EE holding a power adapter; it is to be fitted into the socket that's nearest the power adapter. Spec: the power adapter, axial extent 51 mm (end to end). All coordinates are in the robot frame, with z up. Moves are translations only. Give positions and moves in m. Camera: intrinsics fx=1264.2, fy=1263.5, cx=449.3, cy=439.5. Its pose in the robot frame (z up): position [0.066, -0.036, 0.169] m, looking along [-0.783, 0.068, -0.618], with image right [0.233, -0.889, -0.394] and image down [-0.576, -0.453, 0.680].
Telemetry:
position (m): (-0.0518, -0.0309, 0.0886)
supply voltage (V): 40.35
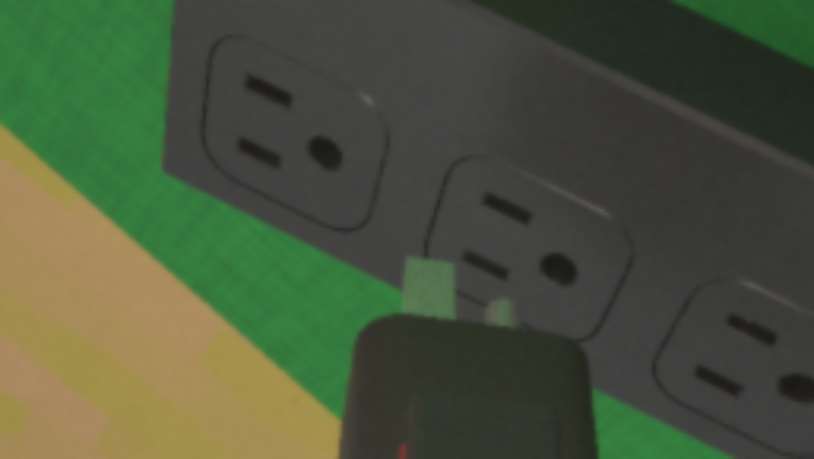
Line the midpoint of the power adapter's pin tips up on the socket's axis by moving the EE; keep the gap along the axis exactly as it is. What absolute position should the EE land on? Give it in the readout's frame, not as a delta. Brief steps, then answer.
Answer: Now at (-0.0518, -0.0309, 0.0886)
Move by (-0.0134, -0.0023, 0.0000)
x: -0.0518 - 0.0134 = -0.0652
y: -0.0309 - 0.0023 = -0.0332
z: 0.0886 + 0.0000 = 0.0886
So: (-0.0652, -0.0332, 0.0886)
